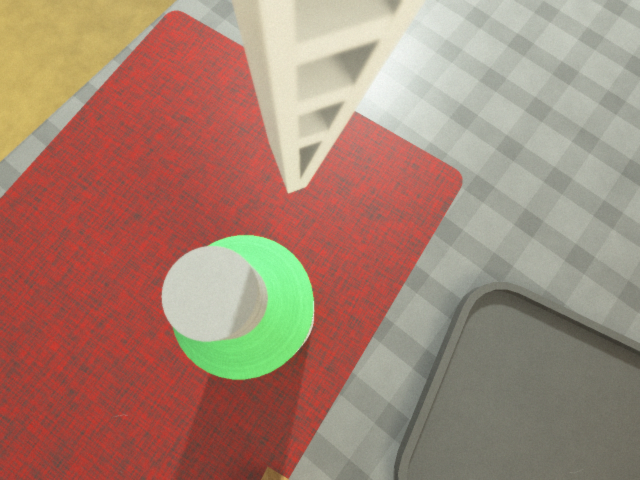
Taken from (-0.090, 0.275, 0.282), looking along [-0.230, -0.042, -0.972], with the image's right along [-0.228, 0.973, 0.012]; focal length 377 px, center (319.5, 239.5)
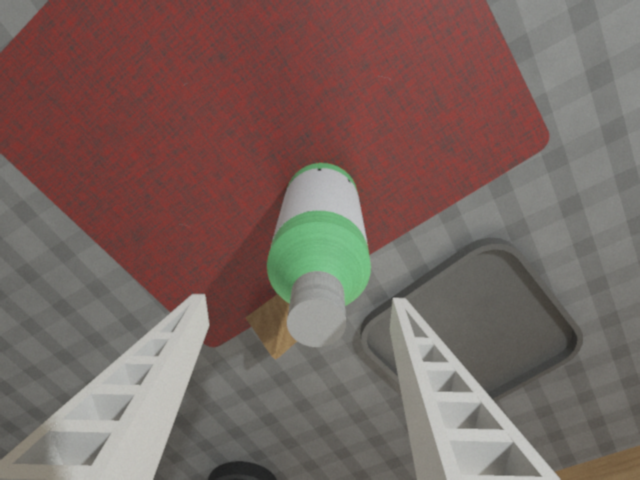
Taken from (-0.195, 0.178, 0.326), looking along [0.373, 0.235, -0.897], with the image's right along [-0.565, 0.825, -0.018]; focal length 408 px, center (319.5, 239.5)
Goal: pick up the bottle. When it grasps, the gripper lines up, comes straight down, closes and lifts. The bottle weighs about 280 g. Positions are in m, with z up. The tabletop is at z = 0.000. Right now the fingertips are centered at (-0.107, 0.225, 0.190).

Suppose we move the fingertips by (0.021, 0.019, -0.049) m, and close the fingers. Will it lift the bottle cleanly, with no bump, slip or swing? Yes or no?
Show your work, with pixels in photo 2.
Open fingertips: (244, 299) and (382, 302)
Their height above the table: 0.142 m
Way in: clear.
The fingers overlap it by 0.029 m from their tips.
Width at the pads: 0.029 m
Once gripped, the pads press on it about 15° from head-on.
Weight: about 280 g
Center of mass: (320, 233), 0.007 m horizontally from the middle of where it's gripped
The pads can hold that.
Answer: Yes
